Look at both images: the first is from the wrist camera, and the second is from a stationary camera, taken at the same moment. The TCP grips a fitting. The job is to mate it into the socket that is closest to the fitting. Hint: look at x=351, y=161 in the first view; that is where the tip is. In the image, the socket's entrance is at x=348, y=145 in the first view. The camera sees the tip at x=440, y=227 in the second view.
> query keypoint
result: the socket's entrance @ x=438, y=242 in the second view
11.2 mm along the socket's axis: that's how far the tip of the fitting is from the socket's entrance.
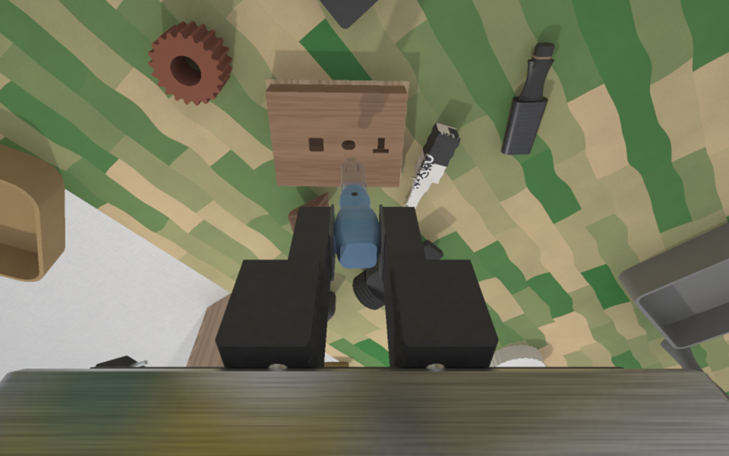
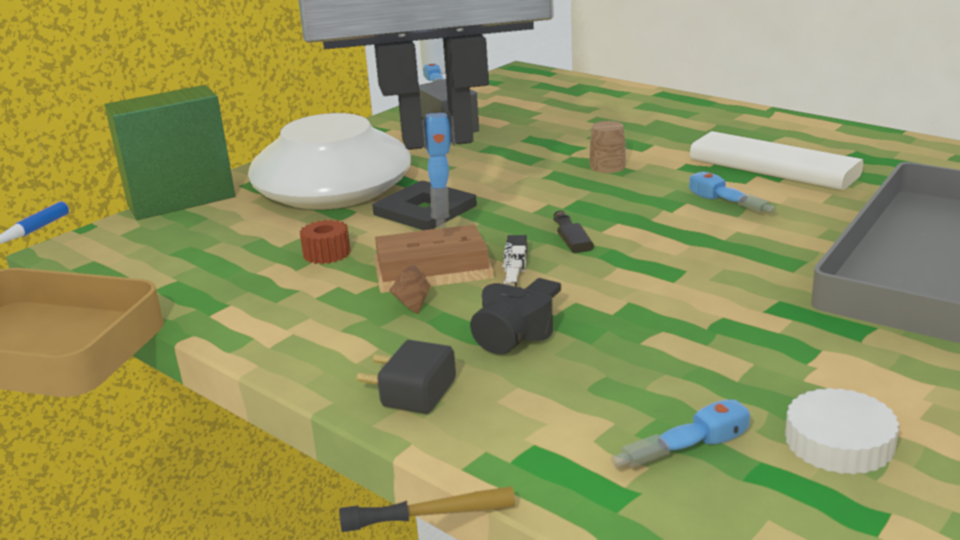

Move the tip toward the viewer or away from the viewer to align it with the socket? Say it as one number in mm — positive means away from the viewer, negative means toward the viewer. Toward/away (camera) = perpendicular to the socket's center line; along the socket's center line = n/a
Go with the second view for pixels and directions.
3.4
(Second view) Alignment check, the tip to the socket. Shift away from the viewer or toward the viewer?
Away
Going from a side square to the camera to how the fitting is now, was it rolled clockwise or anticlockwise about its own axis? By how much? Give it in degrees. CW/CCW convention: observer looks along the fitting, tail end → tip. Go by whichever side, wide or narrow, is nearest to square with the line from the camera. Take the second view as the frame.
Hard to tell from this view: probably between 2.0° anticlockwise and 50.0° anticlockwise. A closer look or another angle would help.
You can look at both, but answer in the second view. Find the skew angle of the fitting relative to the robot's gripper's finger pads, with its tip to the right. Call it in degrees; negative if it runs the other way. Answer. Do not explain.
-2.4
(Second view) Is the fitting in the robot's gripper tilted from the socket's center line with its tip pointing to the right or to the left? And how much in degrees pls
Left, 2.8°
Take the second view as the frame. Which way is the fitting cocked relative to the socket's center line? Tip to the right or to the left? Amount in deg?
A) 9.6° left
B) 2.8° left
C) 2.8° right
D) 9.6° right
B
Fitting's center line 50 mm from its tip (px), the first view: x=355, y=219
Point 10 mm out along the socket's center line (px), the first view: x=348, y=153
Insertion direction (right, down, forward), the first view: [0.01, -0.58, 0.81]
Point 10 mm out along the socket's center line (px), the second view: x=437, y=227
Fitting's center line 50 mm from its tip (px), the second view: x=437, y=150
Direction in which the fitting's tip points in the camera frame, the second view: [0.03, 0.93, 0.36]
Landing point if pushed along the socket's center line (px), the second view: x=442, y=243
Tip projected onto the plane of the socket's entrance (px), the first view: x=352, y=151
